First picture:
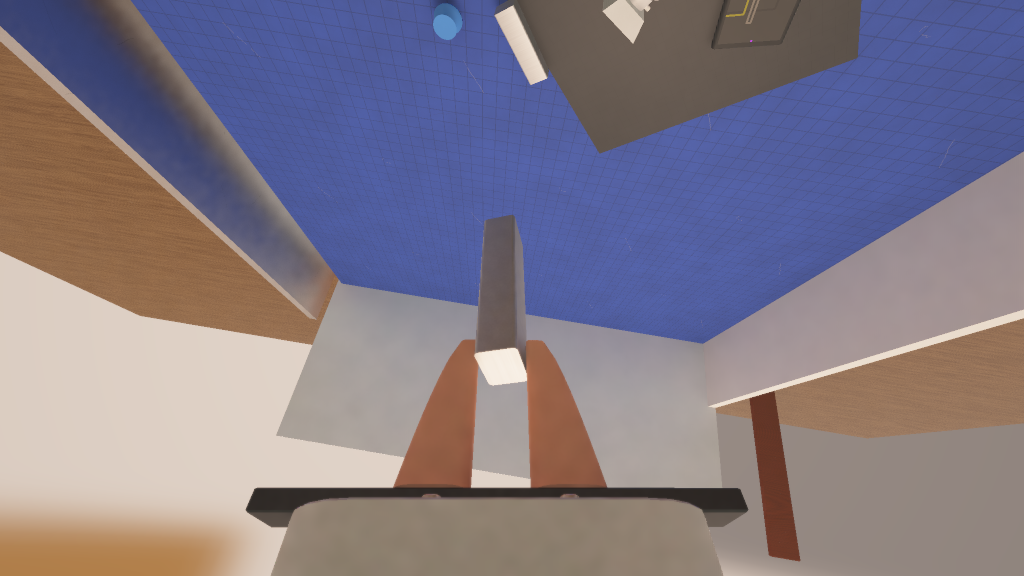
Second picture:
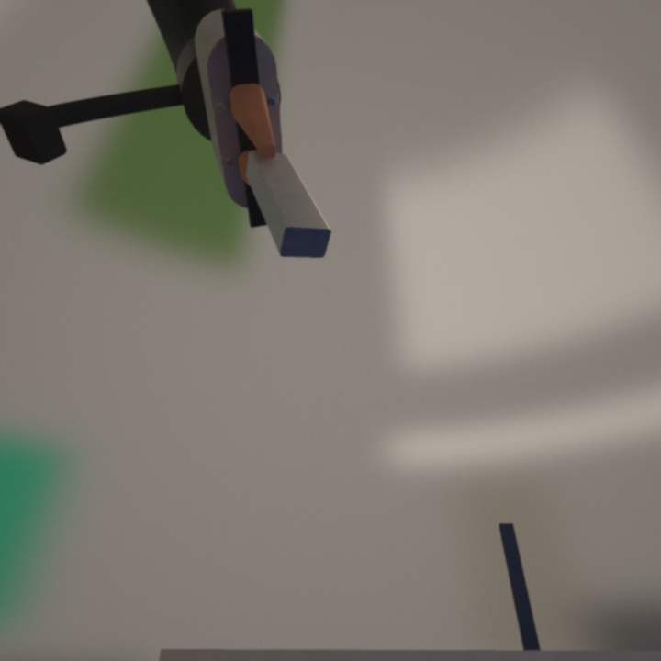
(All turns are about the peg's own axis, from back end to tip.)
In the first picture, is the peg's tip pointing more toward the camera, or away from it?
away
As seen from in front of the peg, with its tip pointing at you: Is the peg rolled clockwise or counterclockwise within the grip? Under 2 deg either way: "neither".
clockwise
